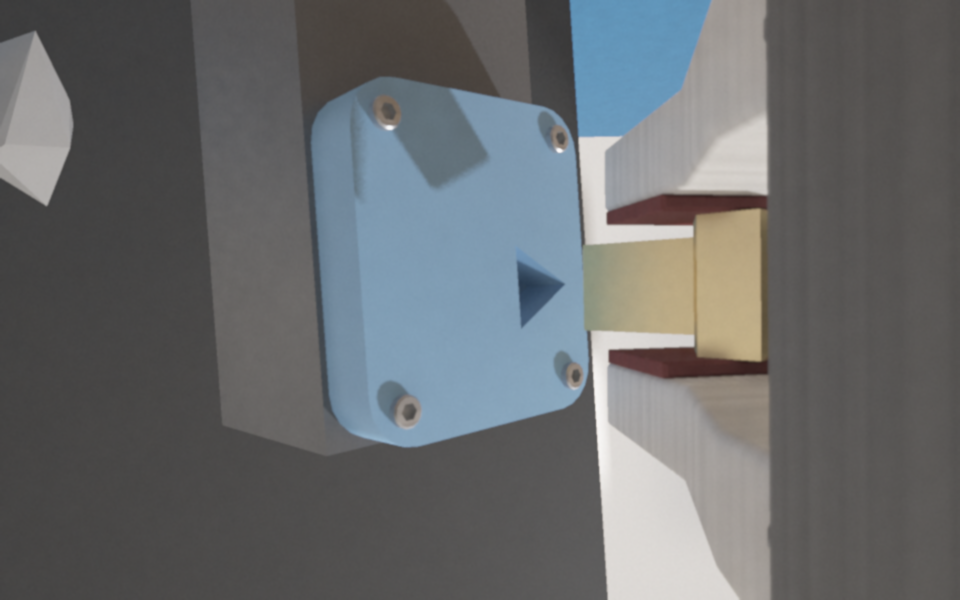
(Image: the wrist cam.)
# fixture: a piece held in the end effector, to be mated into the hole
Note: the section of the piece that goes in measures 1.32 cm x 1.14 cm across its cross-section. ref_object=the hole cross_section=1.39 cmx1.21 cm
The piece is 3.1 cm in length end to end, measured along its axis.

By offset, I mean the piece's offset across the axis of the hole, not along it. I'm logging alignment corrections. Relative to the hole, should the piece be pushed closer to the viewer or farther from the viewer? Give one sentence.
It should be pushed closer to the viewer.

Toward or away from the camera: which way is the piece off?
Away from the camera

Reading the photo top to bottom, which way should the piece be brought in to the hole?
Toward the top

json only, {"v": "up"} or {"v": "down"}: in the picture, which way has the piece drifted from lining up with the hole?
{"v": "down"}

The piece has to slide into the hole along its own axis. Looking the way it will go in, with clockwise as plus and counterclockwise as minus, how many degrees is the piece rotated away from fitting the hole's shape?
+2°

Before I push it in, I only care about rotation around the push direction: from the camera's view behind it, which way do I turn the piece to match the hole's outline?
Counterclockwise

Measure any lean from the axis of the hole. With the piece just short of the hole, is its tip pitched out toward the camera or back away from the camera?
Out toward the camera

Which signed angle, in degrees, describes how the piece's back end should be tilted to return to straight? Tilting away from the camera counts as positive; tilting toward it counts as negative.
-2°

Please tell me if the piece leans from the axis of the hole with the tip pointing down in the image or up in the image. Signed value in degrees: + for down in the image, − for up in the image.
-2

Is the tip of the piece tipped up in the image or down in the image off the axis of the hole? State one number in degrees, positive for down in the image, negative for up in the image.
-2
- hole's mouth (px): [534, 286]
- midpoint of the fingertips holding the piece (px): [670, 286]
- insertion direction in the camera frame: [-0.67, 0.03, 0.74]
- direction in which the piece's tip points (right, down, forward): [-0.70, 0.00, 0.72]
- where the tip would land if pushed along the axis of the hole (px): [540, 290]
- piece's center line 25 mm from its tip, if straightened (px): [749, 279]
